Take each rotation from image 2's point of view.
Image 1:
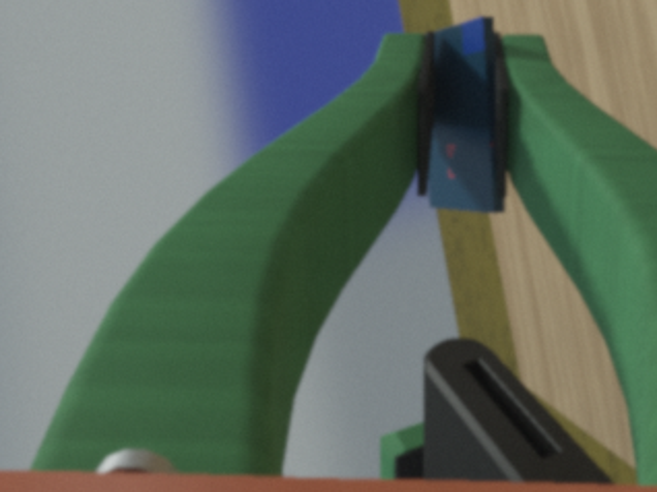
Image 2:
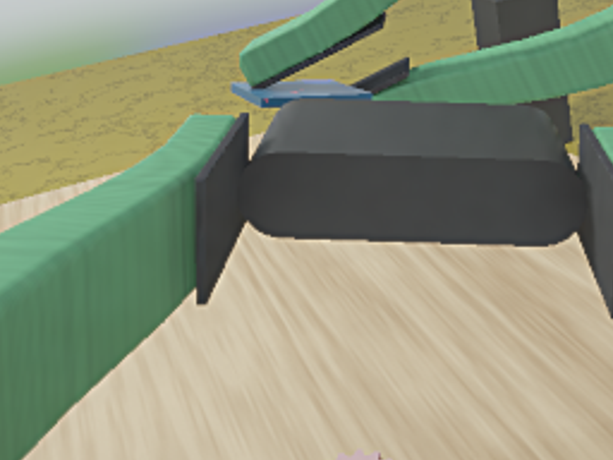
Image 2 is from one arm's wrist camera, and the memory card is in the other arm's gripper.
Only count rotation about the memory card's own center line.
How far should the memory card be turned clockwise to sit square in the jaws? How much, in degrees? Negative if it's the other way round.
-28
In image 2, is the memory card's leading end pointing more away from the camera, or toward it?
toward
